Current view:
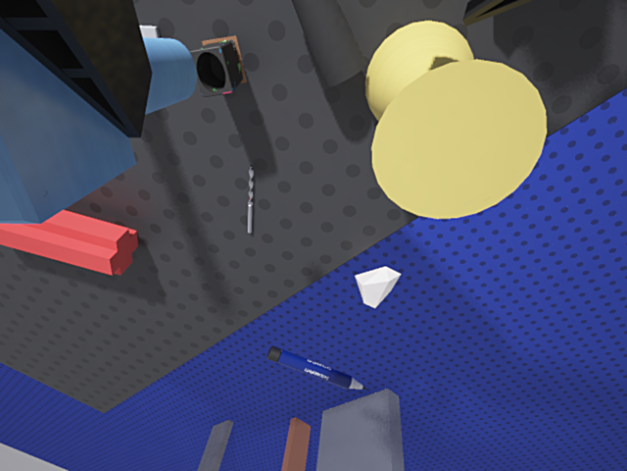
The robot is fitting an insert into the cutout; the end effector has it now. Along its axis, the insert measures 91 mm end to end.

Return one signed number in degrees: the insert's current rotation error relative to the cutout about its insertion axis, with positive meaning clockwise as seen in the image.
8.3
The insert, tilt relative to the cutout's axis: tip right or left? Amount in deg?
Right, 1.7°
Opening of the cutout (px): (211, 73)
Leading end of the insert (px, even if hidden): (176, 70)
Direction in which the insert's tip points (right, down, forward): [0.02, -0.49, 0.87]
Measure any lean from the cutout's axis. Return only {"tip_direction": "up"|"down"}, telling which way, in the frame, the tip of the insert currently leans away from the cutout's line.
{"tip_direction": "down"}
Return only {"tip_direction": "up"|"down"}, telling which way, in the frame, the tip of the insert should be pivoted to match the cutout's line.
{"tip_direction": "up"}
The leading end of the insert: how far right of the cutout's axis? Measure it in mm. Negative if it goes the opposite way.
4
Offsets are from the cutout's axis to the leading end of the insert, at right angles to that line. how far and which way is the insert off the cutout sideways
4 mm right
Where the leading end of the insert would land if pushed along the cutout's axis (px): (214, 50)
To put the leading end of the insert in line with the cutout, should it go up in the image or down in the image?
Down
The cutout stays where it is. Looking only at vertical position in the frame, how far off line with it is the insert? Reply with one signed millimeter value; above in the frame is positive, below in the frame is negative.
+10 mm
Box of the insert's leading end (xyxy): [157, 41, 195, 97]
